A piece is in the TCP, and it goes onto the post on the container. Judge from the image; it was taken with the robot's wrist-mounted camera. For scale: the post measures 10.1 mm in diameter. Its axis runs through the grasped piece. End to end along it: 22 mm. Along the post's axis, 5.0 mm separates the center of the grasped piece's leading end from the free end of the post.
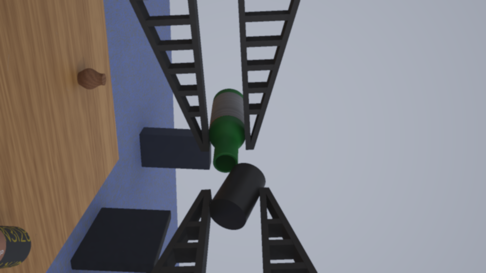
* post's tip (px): x=225, y=163
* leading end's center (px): x=248, y=177
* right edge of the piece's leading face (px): x=265, y=182
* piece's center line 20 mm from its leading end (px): x=228, y=211
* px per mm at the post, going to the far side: 2.0
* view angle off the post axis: 37 degrees
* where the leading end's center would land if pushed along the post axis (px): x=248, y=169
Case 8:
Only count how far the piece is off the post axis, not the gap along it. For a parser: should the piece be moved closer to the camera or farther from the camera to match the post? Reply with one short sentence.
It should be moved closer to the camera.
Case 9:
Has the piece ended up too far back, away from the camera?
Yes
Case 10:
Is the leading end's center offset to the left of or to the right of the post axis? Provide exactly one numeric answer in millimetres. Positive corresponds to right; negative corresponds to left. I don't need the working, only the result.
9
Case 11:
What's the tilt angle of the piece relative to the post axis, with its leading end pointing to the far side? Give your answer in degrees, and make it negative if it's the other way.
-2
